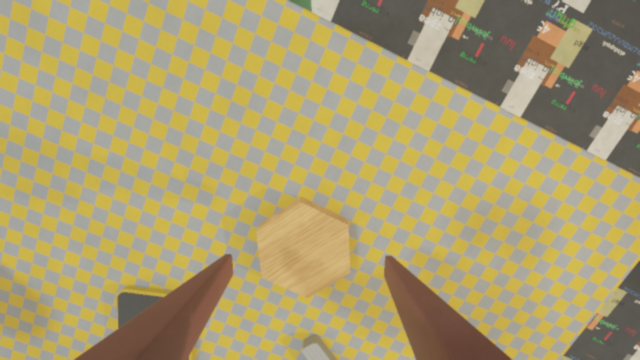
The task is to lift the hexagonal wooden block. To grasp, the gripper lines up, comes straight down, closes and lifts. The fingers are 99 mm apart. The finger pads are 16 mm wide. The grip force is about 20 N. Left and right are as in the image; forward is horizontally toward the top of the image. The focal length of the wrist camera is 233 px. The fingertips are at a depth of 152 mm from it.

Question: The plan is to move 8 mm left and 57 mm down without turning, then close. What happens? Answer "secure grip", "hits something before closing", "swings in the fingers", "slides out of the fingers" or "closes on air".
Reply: secure grip
